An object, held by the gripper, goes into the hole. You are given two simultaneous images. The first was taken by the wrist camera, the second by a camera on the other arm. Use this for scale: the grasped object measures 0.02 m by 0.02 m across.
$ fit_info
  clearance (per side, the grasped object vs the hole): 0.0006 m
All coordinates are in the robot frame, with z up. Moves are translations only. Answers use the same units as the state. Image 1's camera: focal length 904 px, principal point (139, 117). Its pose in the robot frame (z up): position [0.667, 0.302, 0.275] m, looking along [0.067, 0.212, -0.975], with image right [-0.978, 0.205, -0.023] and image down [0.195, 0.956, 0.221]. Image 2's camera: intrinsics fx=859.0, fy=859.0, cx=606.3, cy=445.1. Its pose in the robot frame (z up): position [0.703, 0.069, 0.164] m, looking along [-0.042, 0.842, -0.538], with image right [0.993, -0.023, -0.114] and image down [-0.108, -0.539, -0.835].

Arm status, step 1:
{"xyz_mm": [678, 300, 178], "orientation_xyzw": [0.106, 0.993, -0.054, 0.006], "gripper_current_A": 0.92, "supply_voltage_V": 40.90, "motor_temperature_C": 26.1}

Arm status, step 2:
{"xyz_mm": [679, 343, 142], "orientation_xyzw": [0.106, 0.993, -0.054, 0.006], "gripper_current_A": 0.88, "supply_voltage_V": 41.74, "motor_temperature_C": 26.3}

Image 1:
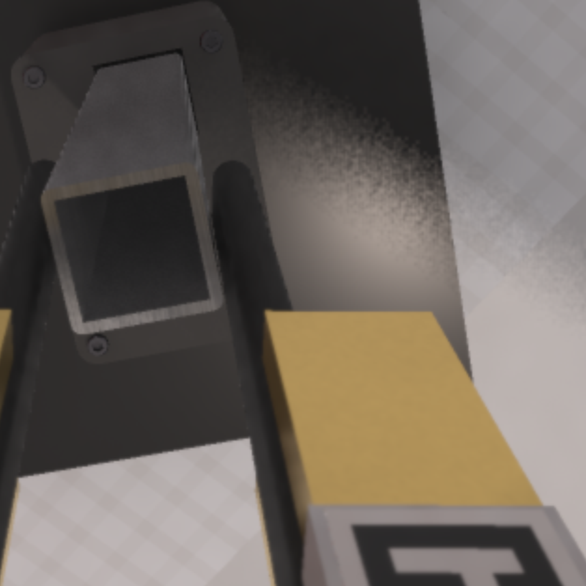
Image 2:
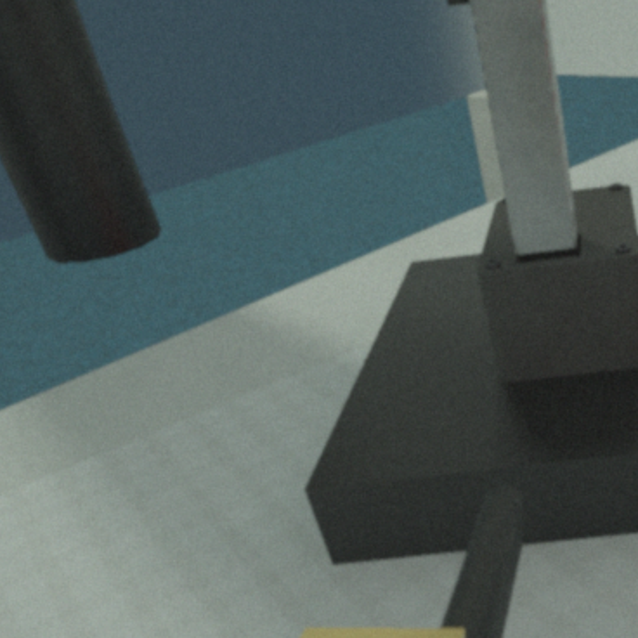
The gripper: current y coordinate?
343 mm
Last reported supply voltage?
41.74 V
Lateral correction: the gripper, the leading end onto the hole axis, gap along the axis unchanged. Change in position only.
[0, 0, 0]
